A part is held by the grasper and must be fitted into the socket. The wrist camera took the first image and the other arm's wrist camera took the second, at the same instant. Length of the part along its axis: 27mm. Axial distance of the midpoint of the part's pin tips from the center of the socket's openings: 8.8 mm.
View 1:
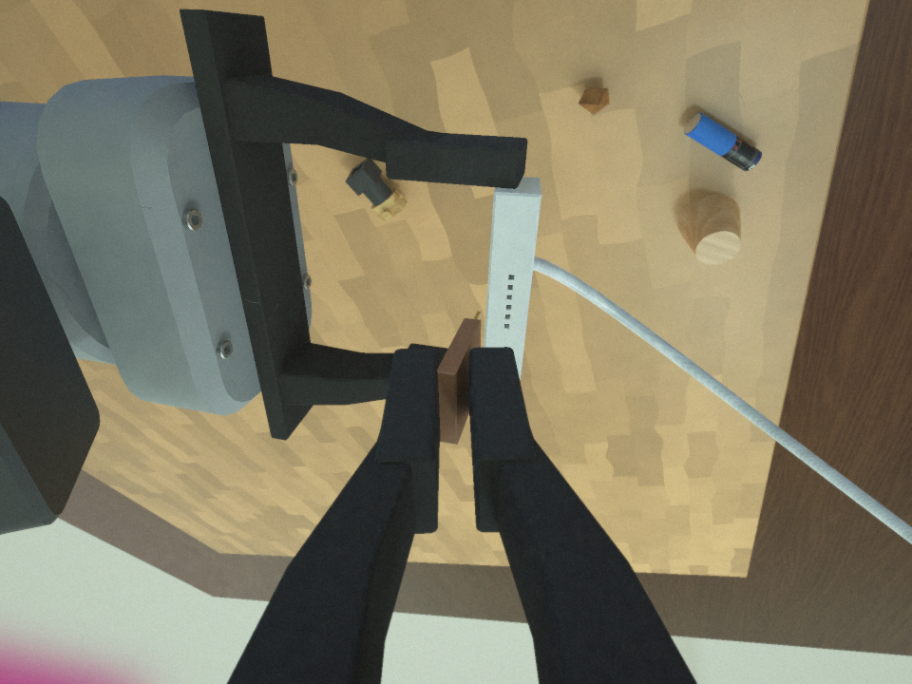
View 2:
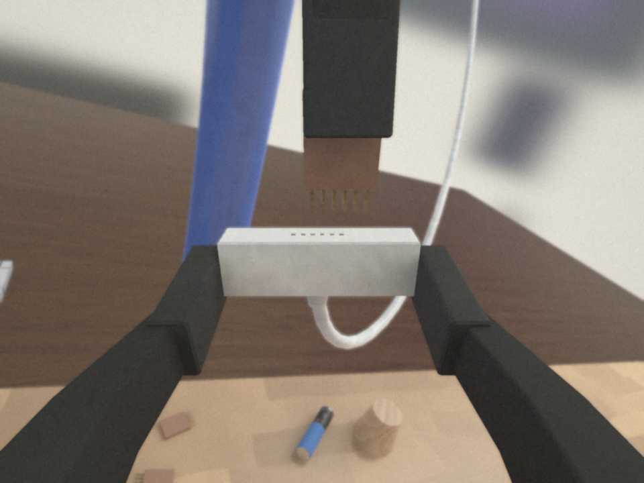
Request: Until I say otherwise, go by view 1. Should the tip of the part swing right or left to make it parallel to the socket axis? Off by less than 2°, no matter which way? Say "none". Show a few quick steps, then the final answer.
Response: Tip at [478, 338]
20 mm back along its center line: [456, 388]
If it were straight, that would be at [470, 390]
The difference has a component of 14.1 px left
At about 5.22 px/mm, that's 14.1 / 5.22 = 2.7 mm
Its back end leans asin(2.7 / 20) = 8° that way, so its tip points right
Answer: Left
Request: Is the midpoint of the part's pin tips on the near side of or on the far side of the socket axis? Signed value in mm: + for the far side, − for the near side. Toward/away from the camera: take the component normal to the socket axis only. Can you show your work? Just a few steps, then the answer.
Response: View 1: tip at [478, 338], socket at [508, 302]
View 2: tip at [338, 210], socket at [317, 234]
Let g be the gap along the axis, d the offset away from view 1's camera, and s the offset to the right in view 1
s ≈ -5.9 mm
In view 1 it looks 8.3 mm out along the axis: 0.44 g + 0.9 d + 0.05 s = 8.3
In view 2 it looks 5.6 mm out along the axis: 0.92 g - 0.02 d + 0.4 s = 5.6
Solving: g = 8.8 mm, d = 5.3 mm
Answer: 5.3
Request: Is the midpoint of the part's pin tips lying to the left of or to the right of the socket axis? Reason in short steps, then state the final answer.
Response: Tip at [478, 338], socket at [508, 302]
Gap along the axis ≈ 8.8 mm
Pushed straight in, it lands at [481, 319]
Its miss has a component of 25.0 px left
Scale that way ≈ 4.23 px/mm
Offset = 25.0 / 4.23 = 5.9 mm
Answer: Left
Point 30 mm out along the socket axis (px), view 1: [504, 374]
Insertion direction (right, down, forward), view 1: [0.13, -0.51, 0.85]
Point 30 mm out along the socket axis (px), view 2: [317, 113]
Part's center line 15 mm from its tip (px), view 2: [341, 148]
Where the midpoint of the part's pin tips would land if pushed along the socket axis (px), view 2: [338, 244]
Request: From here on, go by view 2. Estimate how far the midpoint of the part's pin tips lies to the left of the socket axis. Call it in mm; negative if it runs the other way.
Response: -5.3
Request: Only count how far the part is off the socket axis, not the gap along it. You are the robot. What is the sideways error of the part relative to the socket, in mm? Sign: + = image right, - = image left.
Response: +5.3 mm
